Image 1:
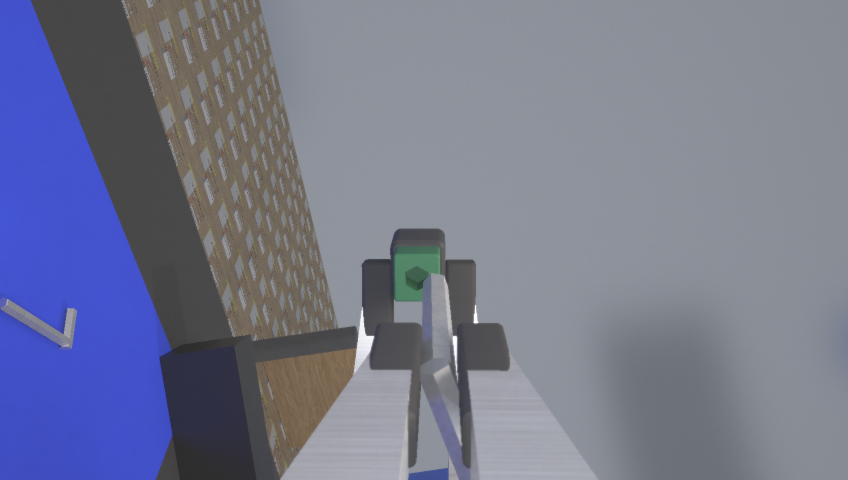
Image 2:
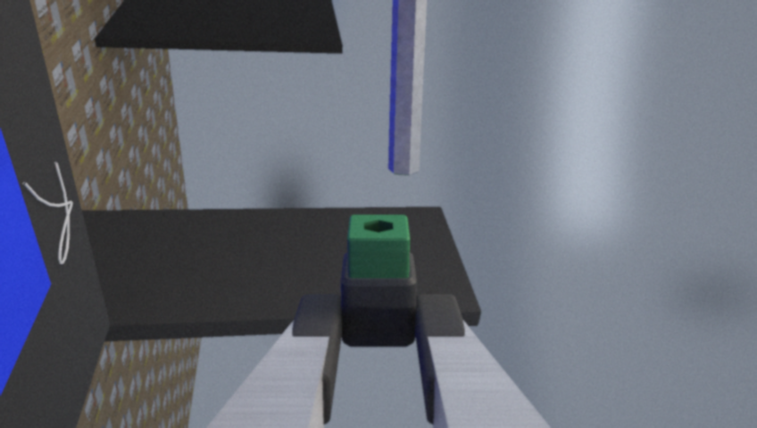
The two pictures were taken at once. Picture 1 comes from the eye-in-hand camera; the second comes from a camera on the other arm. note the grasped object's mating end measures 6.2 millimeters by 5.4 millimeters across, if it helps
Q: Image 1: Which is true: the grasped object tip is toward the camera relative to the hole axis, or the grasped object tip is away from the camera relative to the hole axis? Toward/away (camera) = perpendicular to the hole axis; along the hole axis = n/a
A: Toward

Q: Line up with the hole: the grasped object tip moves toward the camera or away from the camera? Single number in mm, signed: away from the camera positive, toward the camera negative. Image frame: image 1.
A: 2.3

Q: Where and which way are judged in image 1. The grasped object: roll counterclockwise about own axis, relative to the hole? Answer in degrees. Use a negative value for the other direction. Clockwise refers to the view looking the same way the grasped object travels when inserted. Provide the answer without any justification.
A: 19.7

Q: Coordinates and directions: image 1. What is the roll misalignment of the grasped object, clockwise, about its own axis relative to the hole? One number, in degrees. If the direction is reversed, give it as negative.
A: -19.7

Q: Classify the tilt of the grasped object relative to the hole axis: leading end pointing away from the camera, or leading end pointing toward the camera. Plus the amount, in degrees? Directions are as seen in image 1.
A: Away, 0.3°

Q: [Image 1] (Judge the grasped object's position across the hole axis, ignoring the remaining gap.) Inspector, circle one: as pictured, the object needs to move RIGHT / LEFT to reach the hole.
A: Left

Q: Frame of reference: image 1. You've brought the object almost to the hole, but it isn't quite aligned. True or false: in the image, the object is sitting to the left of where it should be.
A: False

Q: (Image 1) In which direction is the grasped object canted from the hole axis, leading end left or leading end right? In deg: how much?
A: Left, 1.1°
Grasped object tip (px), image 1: (435, 283)
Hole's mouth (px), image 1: (416, 278)
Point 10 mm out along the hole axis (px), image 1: (415, 290)
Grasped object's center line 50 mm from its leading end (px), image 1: (439, 372)
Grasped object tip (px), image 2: (403, 171)
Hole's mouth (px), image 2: (378, 226)
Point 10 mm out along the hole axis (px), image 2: (378, 178)
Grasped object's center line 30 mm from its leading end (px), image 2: (409, 12)
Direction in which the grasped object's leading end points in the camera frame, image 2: [-0.02, 0.93, 0.36]
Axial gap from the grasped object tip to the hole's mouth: 10.8 mm
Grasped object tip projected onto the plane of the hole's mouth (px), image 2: (402, 222)
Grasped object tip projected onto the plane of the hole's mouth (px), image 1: (435, 271)

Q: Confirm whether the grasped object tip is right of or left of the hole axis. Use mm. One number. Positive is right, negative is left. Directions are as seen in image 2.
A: 4.9

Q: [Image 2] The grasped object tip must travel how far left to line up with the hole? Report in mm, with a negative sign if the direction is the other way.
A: 4.9
